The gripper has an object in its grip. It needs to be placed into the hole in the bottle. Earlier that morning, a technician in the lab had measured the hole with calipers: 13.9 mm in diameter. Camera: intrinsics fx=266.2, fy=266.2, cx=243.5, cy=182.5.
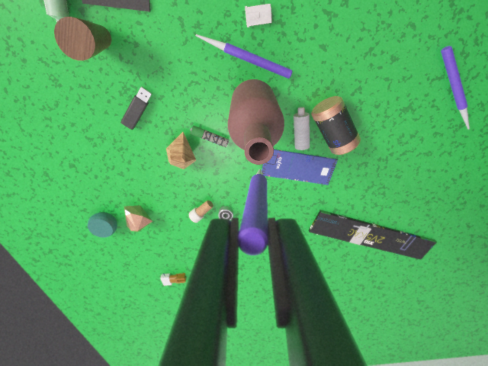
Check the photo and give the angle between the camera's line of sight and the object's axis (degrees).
12.1
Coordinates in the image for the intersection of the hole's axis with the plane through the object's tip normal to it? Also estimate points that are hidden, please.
[260, 160]
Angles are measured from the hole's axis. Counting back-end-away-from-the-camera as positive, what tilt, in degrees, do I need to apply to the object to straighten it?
16.7 degrees
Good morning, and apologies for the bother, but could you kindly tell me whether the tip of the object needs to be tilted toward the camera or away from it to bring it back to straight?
Toward
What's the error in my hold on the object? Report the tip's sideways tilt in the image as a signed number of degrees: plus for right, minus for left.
2.5°
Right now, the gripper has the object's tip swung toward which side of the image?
Right
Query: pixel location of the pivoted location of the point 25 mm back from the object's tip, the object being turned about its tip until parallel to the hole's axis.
[262, 190]
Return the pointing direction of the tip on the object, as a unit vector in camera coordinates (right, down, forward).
[0.08, -0.25, 0.96]
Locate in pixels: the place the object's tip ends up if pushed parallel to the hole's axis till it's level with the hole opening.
[259, 161]
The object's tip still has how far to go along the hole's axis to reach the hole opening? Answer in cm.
1.3 cm
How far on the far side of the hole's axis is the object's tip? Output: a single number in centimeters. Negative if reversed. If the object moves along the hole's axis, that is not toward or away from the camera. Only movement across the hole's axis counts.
0.7
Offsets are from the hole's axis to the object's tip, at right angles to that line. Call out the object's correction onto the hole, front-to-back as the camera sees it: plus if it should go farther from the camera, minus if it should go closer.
-7 mm
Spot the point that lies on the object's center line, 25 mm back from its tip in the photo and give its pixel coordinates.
[259, 179]
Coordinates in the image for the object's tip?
[260, 170]
